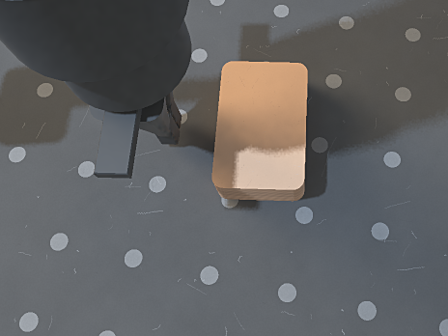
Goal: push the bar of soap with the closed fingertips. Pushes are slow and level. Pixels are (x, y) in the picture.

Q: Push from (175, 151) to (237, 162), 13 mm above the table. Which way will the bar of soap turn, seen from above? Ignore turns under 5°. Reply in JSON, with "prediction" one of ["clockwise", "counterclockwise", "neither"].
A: {"prediction": "counterclockwise"}
